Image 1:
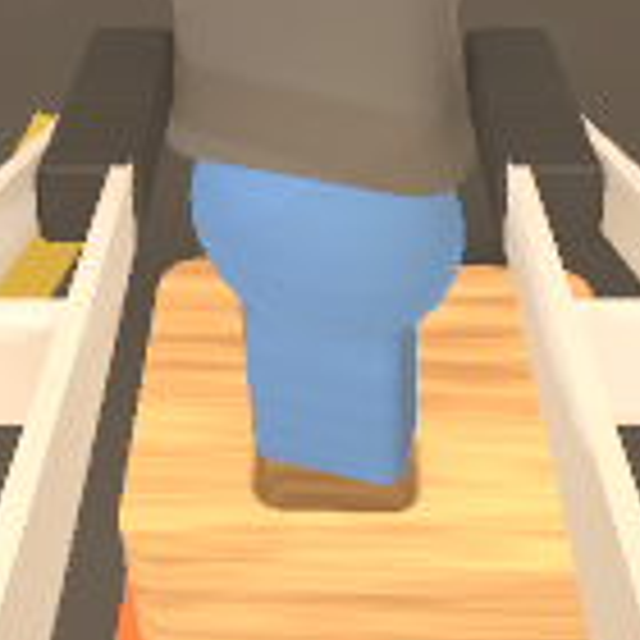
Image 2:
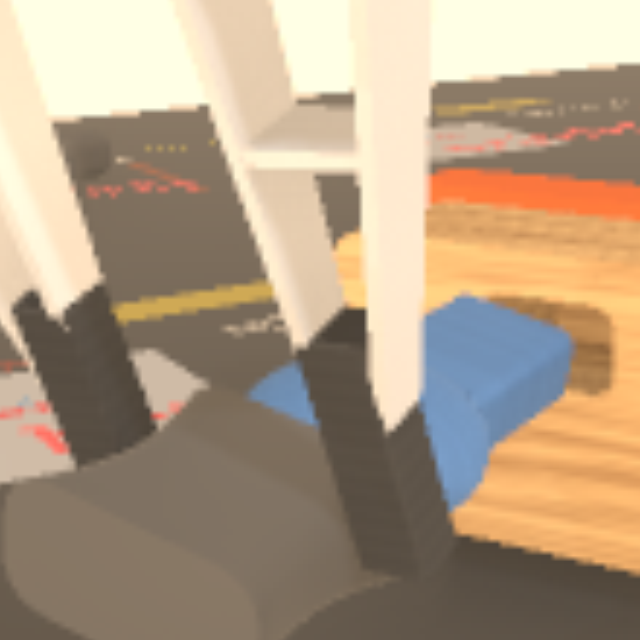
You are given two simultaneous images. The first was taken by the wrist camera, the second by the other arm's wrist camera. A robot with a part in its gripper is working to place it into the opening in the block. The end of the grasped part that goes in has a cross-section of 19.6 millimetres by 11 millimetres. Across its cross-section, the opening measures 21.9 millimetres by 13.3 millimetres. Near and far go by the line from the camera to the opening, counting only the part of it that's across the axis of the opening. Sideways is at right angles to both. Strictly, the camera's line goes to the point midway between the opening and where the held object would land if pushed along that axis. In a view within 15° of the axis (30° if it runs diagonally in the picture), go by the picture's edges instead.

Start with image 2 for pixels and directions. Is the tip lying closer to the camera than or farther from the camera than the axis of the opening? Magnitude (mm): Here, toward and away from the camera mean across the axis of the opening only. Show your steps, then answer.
Image 2: tip at (511, 345), opening at (543, 345)
Image 1: tip at (334, 436), opening at (336, 461)
Let g be the gap along the axis, d the offset away from image 2's camera, and s the offset downward in image 2
s ≈ -2.2 mm
In image 2 it looks 4.1 mm out along the axis: 0.53 g + 0.85 d + 0.01 s = 4.1
In image 1 it looks -0.2 mm across the axis (right is positive): 0.87 d - 0.49 s = -0.2
Solving: g = 10.1 mm, d = -1.5 mm
So: closer, 1.5 mm
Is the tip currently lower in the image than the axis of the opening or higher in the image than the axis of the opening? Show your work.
Tip at (511, 345), opening at (543, 345)
Gap along the axis ≈ 10.1 mm
Pushed straight in, it lands at (544, 328)
Its miss has a component of 15.2 px up in the image
Scale that way ≈ 6.79 px/mm
Offset = 15.2 / 6.79 = 2.2 mm
So: higher
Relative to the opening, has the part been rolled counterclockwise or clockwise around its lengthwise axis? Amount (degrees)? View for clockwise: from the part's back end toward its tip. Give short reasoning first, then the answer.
Across its tip, its midline runs from (455, 323) to (568, 368)
Matched to the opening, that would run from (454, 337) to (570, 354)
So it's rolled about 13° clockwise
So: clockwise, 13°
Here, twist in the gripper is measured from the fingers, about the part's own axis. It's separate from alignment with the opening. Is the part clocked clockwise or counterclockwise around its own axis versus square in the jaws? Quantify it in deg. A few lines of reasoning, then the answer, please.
Across its tip, its midline runs from (455, 323) to (568, 368)
Square in the fingers, that would run from (454, 340) to (570, 351)
So it's rolled about 16° clockwise
So: clockwise, 16°
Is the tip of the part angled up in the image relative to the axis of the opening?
yes
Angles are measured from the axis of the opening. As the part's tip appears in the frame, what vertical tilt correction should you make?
Tip tilted down
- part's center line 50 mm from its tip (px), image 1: (322, 149)
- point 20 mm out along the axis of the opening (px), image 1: (336, 370)
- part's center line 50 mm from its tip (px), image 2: (312, 471)
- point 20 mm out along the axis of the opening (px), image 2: (475, 382)
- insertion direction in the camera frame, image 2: [0.52, -0.28, 0.81]
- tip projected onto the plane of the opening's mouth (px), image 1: (335, 479)
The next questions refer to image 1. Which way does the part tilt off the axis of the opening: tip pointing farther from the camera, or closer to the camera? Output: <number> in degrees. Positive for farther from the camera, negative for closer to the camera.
-3
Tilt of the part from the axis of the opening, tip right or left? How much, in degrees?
right, 1°
